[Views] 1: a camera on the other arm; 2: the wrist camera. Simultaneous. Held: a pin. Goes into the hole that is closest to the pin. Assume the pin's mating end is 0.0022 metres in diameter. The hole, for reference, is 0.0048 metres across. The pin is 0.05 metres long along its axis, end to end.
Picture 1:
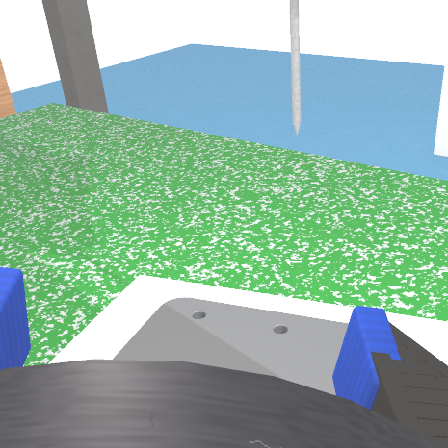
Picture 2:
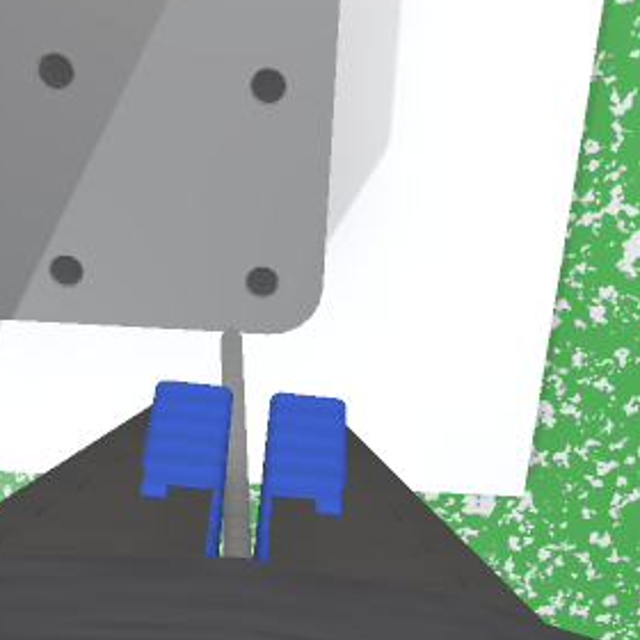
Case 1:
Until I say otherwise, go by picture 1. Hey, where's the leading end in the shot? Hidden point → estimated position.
(297, 134)

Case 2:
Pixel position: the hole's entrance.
(280, 328)

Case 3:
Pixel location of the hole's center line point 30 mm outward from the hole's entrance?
(277, 246)

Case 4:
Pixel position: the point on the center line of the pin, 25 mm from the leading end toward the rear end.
(294, 24)

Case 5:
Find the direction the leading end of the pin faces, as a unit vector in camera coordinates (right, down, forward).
[0.07, 0.84, 0.53]

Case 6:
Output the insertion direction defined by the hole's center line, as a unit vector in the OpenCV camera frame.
[0.07, 0.80, 0.60]

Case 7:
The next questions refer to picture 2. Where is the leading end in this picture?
(231, 326)

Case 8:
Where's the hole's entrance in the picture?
(268, 86)

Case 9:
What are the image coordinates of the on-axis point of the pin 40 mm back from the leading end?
(237, 530)

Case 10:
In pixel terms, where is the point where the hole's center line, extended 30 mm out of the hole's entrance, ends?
(259, 155)

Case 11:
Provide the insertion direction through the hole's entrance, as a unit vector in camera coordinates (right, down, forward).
[-0.03, -0.55, 0.83]

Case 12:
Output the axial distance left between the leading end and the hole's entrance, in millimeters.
63.8 mm

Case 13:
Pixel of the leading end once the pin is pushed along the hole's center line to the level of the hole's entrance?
(257, 134)

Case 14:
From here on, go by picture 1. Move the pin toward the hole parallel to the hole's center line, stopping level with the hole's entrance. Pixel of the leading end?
(299, 334)

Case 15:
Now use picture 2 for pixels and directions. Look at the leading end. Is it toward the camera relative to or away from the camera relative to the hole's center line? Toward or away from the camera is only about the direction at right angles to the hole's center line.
Away

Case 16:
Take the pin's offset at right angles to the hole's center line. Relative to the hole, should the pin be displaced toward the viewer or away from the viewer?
Toward the viewer

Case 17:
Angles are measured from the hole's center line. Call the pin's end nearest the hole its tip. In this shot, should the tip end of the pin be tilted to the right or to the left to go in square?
It should be tilted to the right.

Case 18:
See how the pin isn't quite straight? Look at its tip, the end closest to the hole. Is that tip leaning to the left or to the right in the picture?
Left

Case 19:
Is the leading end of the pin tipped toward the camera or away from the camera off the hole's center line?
Away

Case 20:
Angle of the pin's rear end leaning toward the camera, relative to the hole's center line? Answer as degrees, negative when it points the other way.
2
